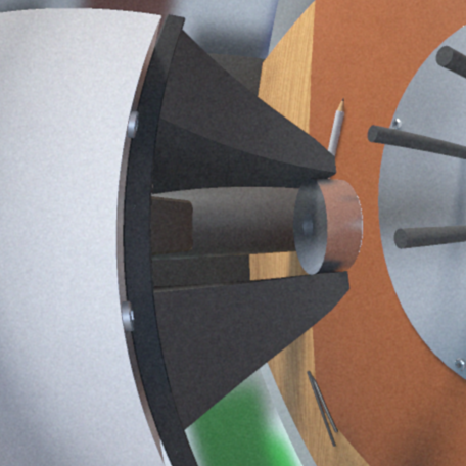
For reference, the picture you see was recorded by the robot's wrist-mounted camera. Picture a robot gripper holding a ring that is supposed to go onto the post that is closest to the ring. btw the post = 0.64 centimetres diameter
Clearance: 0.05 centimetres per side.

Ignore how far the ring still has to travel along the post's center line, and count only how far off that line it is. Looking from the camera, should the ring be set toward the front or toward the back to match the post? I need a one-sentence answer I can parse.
It should be set toward the front.
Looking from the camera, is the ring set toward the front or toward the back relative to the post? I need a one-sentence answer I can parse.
It is set toward the back.
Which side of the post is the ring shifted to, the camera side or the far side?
The far side, 3.9 mm.
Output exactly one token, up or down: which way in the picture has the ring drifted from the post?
up
